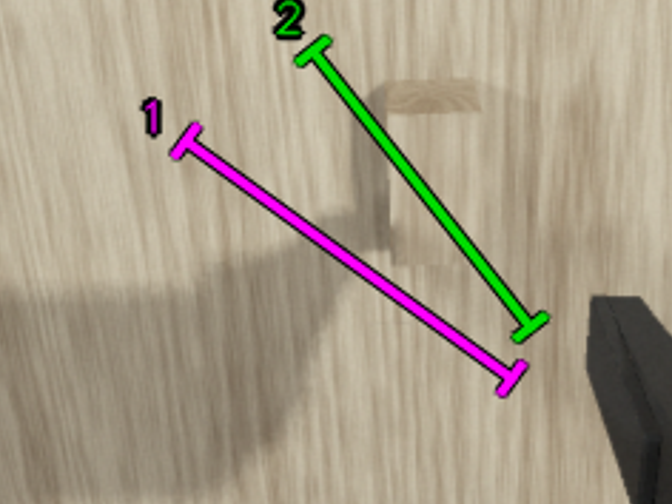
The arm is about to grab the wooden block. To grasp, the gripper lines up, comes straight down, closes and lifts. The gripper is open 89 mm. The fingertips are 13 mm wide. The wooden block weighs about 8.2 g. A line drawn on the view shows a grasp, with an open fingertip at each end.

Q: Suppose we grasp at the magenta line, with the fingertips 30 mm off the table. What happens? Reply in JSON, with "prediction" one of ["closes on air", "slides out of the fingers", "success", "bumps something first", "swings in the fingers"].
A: {"prediction": "closes on air"}
